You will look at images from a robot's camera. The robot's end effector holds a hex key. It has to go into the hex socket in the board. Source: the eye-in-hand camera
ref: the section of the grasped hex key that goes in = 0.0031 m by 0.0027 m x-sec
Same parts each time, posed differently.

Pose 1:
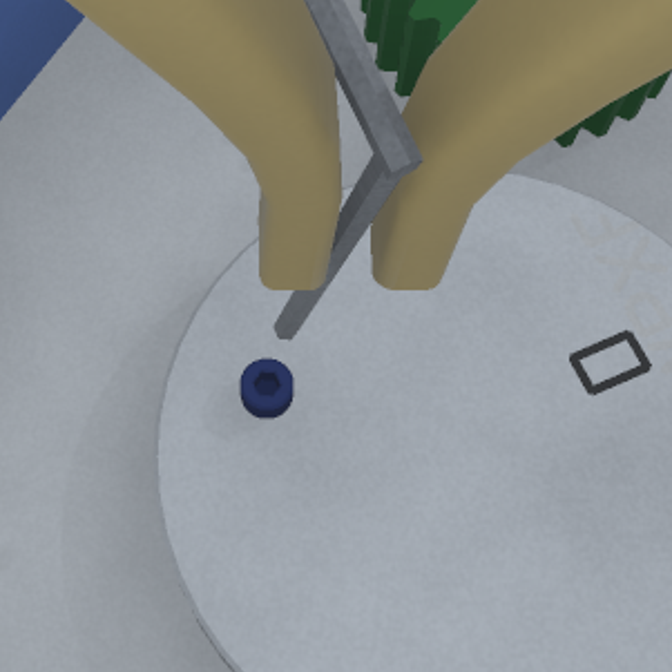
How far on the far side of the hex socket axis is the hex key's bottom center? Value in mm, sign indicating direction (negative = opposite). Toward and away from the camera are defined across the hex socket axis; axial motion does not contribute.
2
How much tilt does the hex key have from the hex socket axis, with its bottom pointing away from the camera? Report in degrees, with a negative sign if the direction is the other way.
6
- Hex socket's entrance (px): (266, 383)
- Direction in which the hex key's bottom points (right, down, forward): [-0.08, 0.24, 0.97]

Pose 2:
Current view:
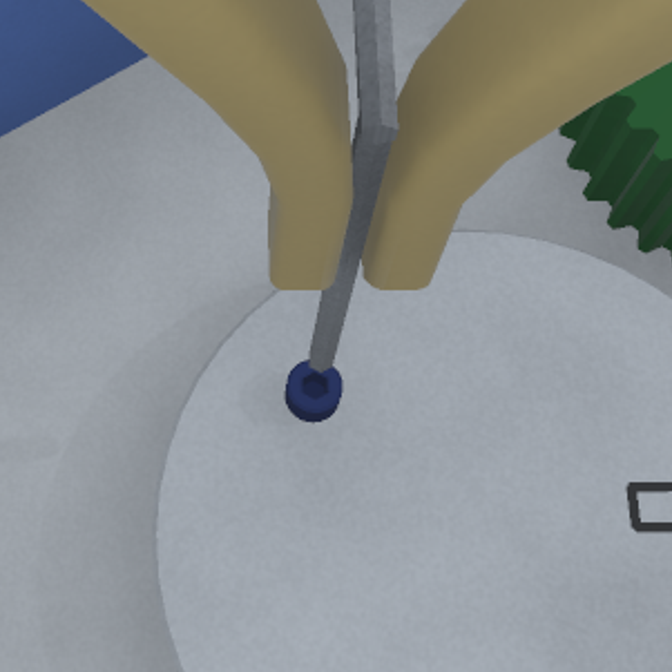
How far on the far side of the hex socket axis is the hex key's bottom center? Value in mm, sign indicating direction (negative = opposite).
0
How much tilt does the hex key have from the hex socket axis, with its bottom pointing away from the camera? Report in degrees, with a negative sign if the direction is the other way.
0
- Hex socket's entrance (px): (315, 384)
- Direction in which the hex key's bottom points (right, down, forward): [0.01, 0.36, 0.93]

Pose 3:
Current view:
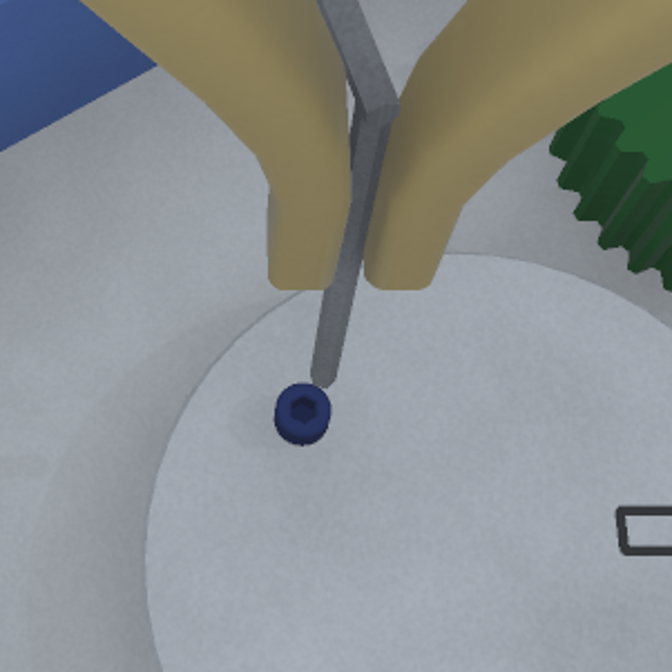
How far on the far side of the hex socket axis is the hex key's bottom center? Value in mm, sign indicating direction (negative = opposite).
1
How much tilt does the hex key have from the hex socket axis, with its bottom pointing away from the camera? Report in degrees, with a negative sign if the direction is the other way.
-4
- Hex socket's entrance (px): (303, 408)
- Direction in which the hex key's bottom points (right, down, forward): [0.02, 0.42, 0.91]

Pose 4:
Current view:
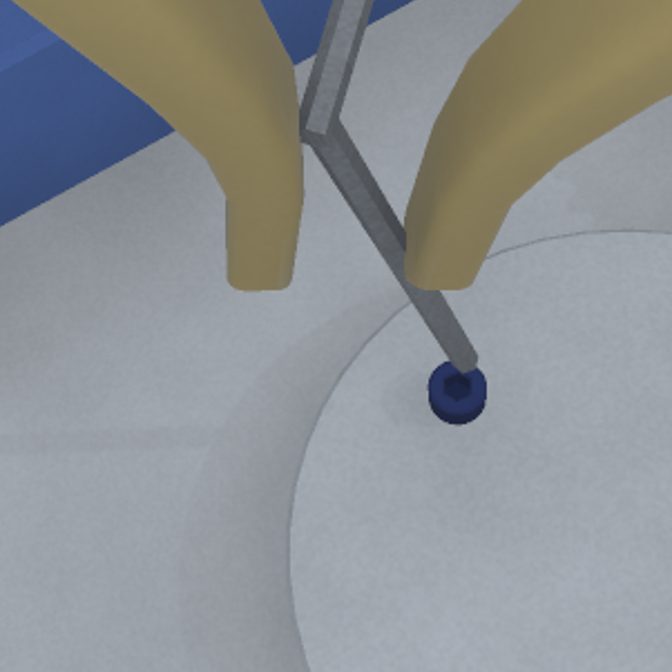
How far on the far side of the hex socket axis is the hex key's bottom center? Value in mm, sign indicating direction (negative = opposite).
0
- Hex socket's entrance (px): (457, 385)
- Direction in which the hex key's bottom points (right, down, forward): [0.38, 0.36, 0.85]

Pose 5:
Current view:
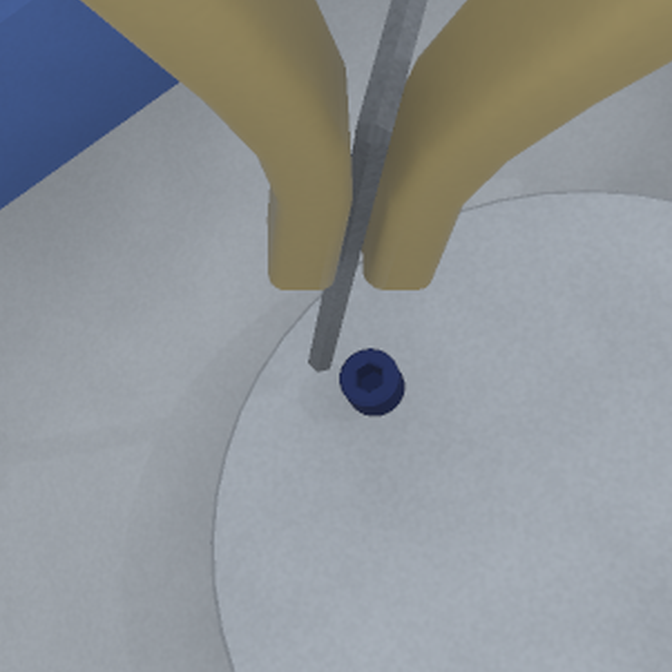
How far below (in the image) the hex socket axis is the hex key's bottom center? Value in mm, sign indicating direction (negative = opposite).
-2
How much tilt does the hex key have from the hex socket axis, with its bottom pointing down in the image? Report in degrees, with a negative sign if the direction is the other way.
0
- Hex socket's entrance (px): (368, 376)
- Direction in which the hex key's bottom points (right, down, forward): [0.01, 0.36, 0.93]
